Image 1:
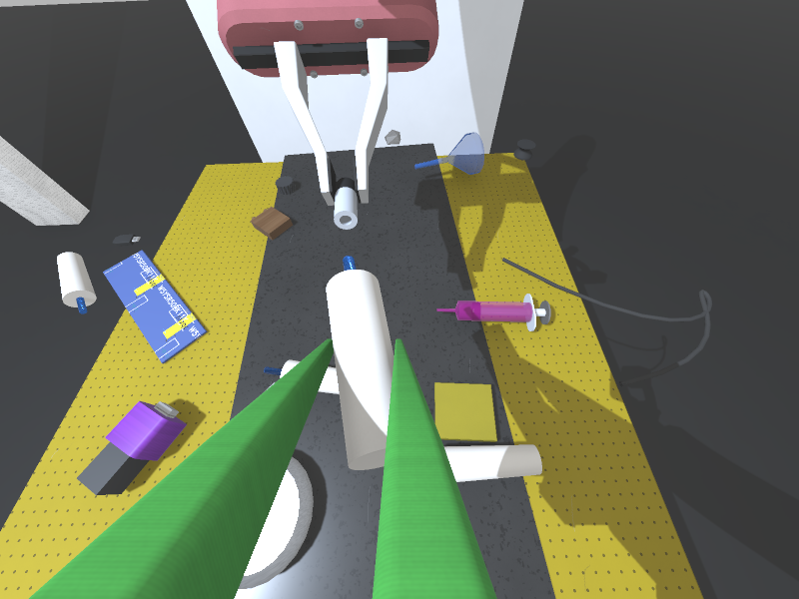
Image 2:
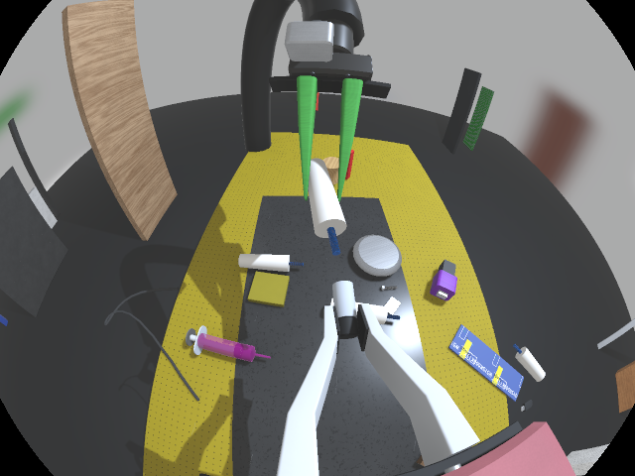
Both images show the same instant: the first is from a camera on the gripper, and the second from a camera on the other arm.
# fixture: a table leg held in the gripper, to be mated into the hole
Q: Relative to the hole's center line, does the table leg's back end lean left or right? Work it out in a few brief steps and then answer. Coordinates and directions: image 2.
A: Leading end at [336, 253]
50 mm back along its center line: [323, 200]
If it were straight, that would be at [330, 203]
The difference has a component of 6.8 px left
At about 1.2 px/mm, that's 6.8 / 1.2 = 5.7 mm
Its back end leans asin(5.7 / 50) = 7° that way, so its leading end points right
So: Left
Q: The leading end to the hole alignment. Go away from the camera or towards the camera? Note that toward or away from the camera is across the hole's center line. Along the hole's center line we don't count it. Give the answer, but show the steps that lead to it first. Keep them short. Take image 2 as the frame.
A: Image 2: leading end at [336, 253], hole at [342, 285]
Image 1: leading end at [348, 259], hole at [345, 220]
Let g be the gap along the axis, d the offset away from image 2's camera, and s the offset to the right in image 2
s ≈ -1.7 mm
In image 2 it looks 22.3 mm out along the axis: 0.91 g - 0.41 d = 22.3
In image 1 it looks 19.6 mm out along the axis: 0.62 g + 0.78 d + 0.02 s = 19.6
Solving: g = 26.4 mm, d = 4.2 mm
So: Towards
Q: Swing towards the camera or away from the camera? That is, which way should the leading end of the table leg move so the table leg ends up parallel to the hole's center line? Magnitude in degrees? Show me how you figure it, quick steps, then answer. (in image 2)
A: Leading end at [336, 253]
50 mm back along its center line: [323, 200]
If it were straight, that would be at [330, 203]
The difference has a component of 4.3 px towards the camera
At about 0.86 px/mm, that's 4.3 / 0.86 = 5.0 mm
Its back end leans asin(5.0 / 50) = 6° that way, so its leading end points away from the camera
So: Towards, 6 degrees
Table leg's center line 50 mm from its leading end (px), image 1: [361, 339]
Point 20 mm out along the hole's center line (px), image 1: [345, 245]
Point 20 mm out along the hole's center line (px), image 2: [339, 257]
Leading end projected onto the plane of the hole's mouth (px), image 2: [340, 288]
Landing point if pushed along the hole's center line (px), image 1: [348, 226]
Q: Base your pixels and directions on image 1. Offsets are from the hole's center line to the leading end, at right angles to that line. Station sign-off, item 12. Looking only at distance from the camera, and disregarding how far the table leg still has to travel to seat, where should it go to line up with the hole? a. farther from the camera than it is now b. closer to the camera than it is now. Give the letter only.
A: b
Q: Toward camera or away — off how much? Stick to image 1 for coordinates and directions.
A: 4.2 mm away from the camera.
